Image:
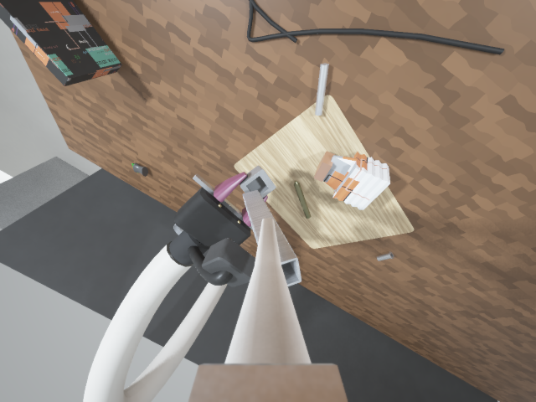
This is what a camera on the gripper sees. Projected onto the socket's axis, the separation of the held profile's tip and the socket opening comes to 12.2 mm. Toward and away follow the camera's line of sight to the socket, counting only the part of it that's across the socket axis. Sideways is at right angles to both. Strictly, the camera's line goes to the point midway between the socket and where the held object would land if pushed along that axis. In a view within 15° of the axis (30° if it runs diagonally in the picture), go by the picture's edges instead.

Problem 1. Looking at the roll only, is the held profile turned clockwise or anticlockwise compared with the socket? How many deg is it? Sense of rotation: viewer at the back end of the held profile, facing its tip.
clockwise, 23°

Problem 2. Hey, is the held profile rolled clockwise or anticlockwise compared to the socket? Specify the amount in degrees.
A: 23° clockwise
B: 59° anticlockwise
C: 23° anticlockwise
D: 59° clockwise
A

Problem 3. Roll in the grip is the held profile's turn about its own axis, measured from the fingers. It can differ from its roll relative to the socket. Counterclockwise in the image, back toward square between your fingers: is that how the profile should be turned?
No

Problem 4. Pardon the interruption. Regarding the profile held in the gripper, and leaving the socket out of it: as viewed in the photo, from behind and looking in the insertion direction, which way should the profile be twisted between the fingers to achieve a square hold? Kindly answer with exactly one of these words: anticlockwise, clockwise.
clockwise

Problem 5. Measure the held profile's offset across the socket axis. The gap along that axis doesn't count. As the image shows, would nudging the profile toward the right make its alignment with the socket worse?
No

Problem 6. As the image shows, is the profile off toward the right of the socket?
No

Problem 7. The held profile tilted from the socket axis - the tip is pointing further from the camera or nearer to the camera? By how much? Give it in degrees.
0°

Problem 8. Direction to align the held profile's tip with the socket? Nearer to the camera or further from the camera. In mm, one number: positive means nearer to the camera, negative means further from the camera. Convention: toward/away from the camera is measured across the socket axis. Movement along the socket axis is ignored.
+5.9

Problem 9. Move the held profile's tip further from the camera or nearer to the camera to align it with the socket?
nearer

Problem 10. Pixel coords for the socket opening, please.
(257, 187)

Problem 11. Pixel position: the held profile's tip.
(252, 199)

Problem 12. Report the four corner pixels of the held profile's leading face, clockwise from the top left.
(242, 193), (258, 189), (261, 204), (246, 208)

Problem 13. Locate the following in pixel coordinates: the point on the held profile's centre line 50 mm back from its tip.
(259, 215)

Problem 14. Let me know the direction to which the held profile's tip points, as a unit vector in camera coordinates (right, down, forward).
[-0.22, -0.35, 0.91]

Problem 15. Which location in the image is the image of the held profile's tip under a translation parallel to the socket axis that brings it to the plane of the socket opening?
(250, 195)
